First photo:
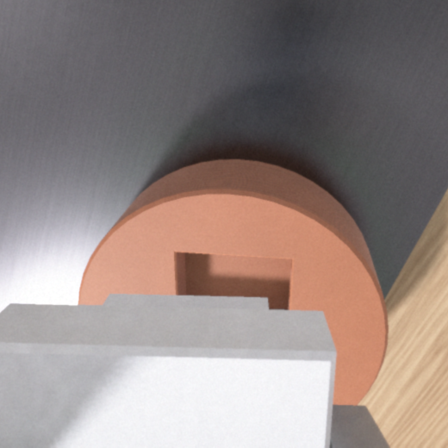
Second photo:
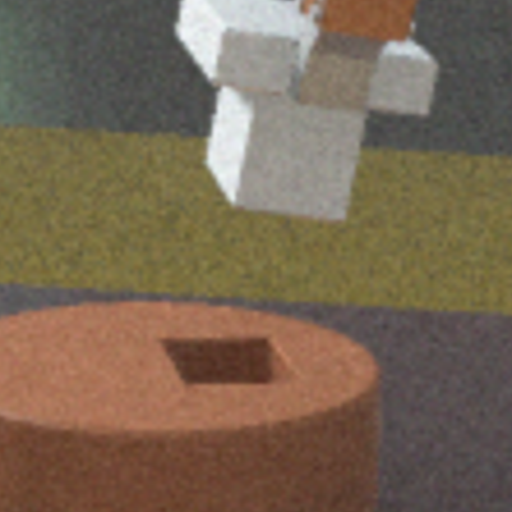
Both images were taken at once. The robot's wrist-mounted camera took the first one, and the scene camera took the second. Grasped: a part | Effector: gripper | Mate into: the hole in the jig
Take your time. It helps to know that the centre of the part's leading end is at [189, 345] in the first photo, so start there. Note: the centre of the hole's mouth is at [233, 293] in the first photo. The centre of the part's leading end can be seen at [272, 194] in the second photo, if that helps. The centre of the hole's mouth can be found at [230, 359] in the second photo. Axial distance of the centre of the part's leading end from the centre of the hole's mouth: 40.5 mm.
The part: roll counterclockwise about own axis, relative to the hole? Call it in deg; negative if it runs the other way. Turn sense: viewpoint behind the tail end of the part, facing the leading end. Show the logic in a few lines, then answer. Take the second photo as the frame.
Across its leading end, its midline runs from [222, 187] to [321, 201]
Matched to the hole, that would run from [222, 187] to [321, 201]
So it's rolled about 0°
Answer: 0

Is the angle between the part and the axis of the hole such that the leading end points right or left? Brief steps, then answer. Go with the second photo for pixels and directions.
Leading end at [272, 194]
20 mm back along its center line: [287, 118]
If it were straight, that would be at [274, 116]
The difference has a component of 13.3 px right
At about 3.97 px/mm, that's 13.3 / 3.97 = 3.4 mm
Its tail end leans asin(3.4 / 20) = 10° that way, so its leading end points left
Answer: left

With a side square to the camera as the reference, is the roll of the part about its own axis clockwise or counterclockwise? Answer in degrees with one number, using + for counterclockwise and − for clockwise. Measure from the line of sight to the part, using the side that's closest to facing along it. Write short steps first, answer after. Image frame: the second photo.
Across its leading end, its midline runs from [222, 187] to [321, 201]
Square to the camera, that would run from [222, 183] to [322, 205]
So it's rolled about 15° counterclockwise
Answer: 15

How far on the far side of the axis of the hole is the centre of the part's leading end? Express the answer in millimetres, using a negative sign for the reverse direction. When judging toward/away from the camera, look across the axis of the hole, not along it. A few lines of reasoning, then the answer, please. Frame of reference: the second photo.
The second photo: leading end at [272, 194], hole at [230, 359]
The first photo: leading end at [189, 345], hole at [233, 293]
Let g be the gap along the axis, d the offset away from the second photo's camera, and s the offset to the right in the second photo
s ≈ 9.5 mm
In the second photo it looks 41.2 mm out along the axis: 0.96 g + 0.28 d = 41.2
In the first photo it looks -8.1 mm across the axis (right is positive): -1.0 d + 0.04 s = -8.1
Solving: g = 40.4 mm, d = 8.5 mm
Answer: 8.5

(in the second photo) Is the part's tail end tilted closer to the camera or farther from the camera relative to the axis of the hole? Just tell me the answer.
closer

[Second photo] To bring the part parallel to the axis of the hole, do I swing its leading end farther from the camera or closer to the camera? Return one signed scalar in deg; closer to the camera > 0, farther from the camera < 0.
3
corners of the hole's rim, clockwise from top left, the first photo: [175, 252], [292, 259], [288, 332], [178, 323]
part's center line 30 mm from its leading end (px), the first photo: [170, 431]
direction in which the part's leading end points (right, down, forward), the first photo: [0.01, -0.22, 0.98]
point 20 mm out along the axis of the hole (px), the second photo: [232, 281]
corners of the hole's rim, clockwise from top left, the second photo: [161, 339], [270, 336], [303, 381], [186, 384]
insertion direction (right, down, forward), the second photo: [-0.03, 1.00, 0.05]
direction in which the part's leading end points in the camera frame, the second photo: [-0.19, 0.98, 0.10]
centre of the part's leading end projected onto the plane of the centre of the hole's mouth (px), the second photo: [268, 351]
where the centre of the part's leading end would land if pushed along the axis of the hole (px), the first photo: [214, 263]
